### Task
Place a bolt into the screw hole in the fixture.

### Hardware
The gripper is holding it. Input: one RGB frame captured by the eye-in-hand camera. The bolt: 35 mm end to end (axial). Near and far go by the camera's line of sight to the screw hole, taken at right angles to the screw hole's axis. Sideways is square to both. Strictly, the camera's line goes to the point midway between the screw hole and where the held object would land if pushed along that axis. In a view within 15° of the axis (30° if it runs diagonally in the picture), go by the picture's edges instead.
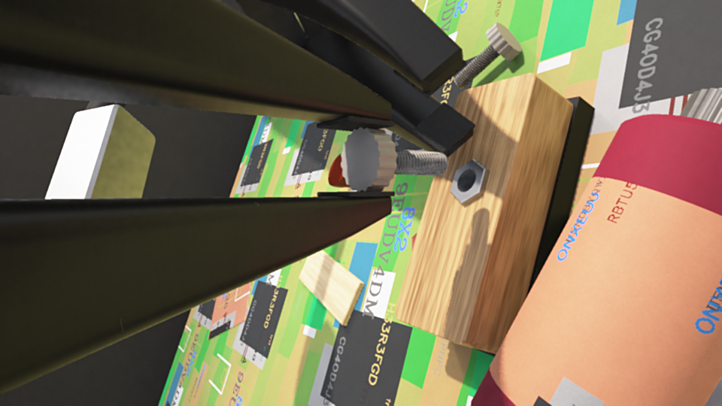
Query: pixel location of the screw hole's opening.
(466, 180)
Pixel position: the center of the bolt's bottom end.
(439, 164)
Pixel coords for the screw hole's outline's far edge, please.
(459, 176)
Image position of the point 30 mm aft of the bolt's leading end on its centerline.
(371, 160)
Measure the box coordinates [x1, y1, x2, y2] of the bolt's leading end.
[431, 152, 448, 175]
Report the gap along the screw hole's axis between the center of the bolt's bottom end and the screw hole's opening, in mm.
20.8 mm
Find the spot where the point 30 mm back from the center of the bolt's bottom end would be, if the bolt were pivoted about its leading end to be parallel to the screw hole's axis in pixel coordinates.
(370, 127)
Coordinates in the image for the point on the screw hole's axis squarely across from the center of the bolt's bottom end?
(426, 159)
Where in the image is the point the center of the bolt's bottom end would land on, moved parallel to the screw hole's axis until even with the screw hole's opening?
(480, 185)
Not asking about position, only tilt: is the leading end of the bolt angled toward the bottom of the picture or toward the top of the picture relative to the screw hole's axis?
up
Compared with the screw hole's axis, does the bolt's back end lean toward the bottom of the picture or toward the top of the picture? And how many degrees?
down, 16 degrees
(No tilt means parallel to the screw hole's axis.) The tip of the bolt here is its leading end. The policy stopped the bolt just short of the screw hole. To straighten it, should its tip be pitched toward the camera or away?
Its tip should be pitched toward the camera.
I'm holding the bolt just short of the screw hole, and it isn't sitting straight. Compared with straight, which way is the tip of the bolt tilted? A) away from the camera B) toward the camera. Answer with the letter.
A
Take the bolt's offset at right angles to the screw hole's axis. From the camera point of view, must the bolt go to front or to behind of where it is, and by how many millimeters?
To behind, 8.4 mm
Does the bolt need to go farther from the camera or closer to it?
Farther from the camera, by 8.4 mm.
